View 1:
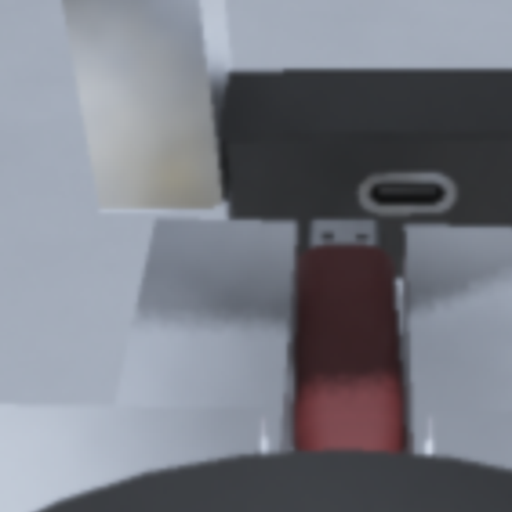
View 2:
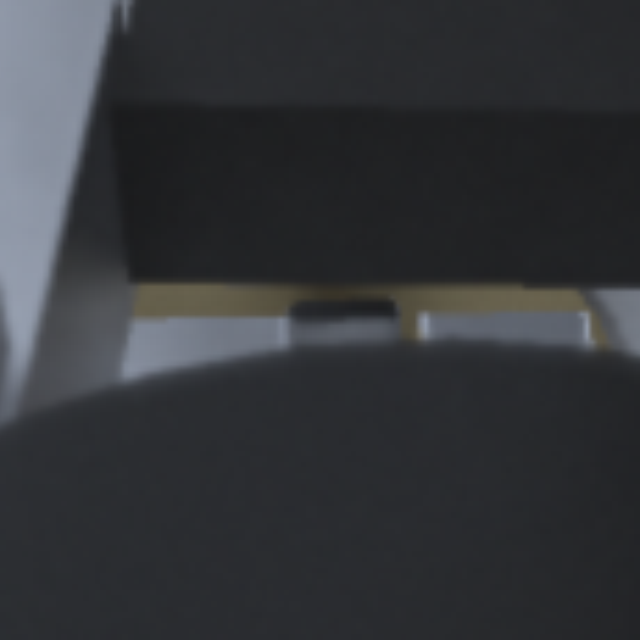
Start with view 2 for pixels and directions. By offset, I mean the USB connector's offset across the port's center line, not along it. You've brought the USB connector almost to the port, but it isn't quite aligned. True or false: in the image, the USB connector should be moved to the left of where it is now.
False
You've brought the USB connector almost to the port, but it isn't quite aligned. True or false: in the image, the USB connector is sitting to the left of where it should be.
True
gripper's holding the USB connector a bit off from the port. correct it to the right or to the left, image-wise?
to the right
